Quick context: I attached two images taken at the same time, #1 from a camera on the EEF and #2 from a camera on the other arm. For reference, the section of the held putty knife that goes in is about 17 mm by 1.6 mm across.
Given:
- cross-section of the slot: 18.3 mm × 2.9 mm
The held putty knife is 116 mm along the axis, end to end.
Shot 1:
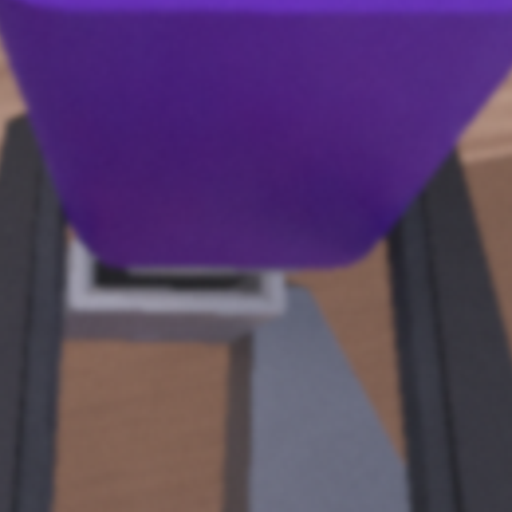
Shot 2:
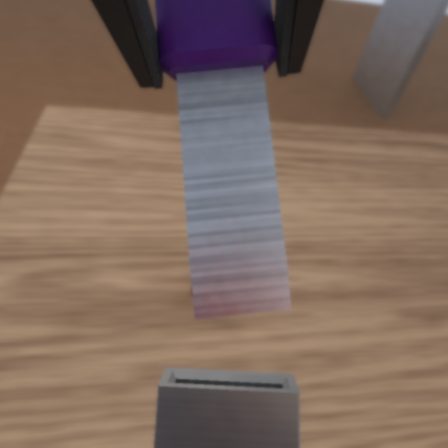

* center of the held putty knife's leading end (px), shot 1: [213, 269]
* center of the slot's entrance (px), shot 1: [178, 275]
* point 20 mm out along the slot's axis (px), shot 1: [208, 247]
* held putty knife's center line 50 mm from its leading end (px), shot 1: [228, 177]
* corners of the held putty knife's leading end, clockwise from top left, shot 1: [130, 264], [297, 266], [297, 274], [129, 273]
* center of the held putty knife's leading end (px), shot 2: [243, 313]
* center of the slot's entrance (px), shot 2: [229, 379]
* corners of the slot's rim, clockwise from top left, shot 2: [176, 373], [282, 378], [284, 386], [173, 380]
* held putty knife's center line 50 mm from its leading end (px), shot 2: [217, 46]
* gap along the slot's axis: 10.6 mm
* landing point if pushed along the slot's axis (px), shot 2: [241, 382]
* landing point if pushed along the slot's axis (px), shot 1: [197, 283]

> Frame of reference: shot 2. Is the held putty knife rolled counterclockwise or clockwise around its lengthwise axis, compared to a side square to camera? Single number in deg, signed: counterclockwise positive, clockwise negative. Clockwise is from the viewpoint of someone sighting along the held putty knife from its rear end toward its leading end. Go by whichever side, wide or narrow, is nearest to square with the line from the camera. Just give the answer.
0

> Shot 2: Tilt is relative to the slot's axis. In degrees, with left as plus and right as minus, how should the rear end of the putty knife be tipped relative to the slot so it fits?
-8°

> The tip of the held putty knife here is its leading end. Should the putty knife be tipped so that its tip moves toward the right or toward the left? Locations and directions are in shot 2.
Its tip should move toward the left.

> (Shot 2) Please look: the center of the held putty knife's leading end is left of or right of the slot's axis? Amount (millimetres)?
right, 2.0 mm

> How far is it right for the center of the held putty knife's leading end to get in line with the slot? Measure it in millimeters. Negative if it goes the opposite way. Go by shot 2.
-2.0

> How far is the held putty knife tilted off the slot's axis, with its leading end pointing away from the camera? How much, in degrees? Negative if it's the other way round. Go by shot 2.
1

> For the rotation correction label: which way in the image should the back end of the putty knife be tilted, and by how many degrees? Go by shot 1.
Right, 8°

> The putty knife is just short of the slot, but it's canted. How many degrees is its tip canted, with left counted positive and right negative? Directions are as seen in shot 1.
-8°

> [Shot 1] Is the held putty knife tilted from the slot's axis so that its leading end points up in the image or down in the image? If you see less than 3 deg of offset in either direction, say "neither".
neither

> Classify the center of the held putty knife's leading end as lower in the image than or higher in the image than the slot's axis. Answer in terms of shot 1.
lower

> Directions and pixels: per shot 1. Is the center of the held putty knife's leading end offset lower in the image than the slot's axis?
yes
